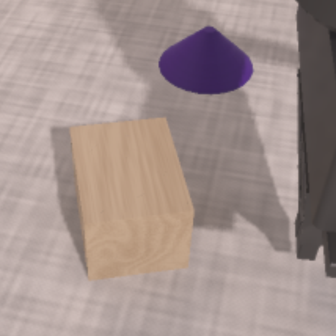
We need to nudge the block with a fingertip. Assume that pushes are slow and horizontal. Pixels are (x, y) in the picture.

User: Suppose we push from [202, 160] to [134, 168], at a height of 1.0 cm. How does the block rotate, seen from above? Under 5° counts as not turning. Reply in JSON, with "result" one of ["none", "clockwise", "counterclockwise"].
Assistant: {"result": "counterclockwise"}
